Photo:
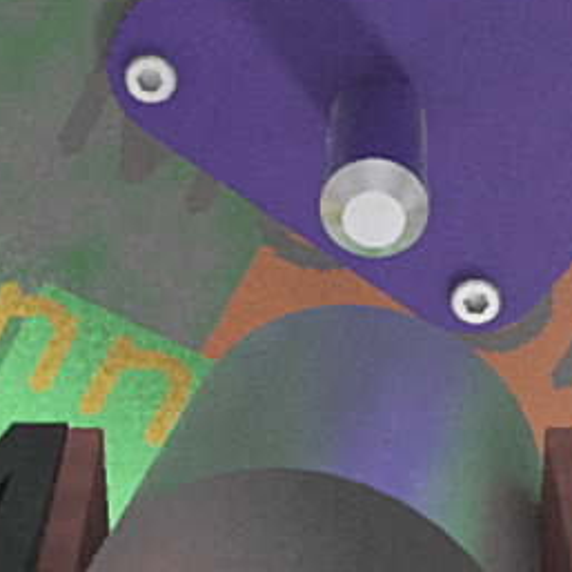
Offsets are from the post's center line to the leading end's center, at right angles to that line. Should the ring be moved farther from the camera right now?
Yes
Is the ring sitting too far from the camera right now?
No
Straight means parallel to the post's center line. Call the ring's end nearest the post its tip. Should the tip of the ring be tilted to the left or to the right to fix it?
The tip should be tilted to the left.
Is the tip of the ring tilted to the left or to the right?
The tip is tilted to the right.
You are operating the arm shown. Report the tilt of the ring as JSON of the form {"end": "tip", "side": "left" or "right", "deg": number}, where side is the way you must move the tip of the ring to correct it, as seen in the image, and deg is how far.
{"end": "tip", "side": "left", "deg": 6.5}
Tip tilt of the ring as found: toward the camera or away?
As found, the tip is tilted 10.9° away from the camera.
